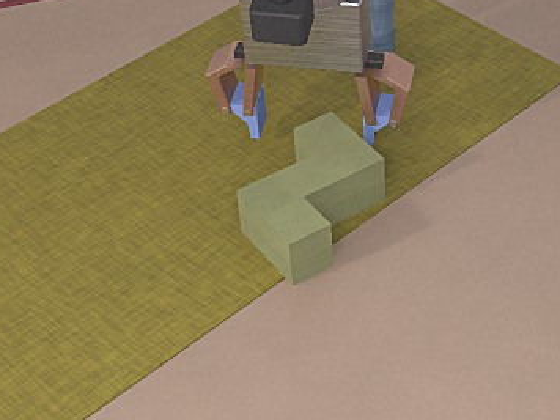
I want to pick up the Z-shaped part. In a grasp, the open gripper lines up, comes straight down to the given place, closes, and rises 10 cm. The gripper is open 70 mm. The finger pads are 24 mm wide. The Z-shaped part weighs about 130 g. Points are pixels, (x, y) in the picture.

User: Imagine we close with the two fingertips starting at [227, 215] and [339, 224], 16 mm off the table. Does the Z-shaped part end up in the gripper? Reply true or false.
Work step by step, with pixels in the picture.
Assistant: Way in: clear.
The fingers overlap it by 18 mm from their tips.
Width at the pads: 54 mm
Once gripped, the pads press on it about 20° from head-on.
Weight: about 130 g
Center of mass: [312, 194], 28 mm horizontally from the middle of where it's gripped
The pads can hold that.
Answer: true
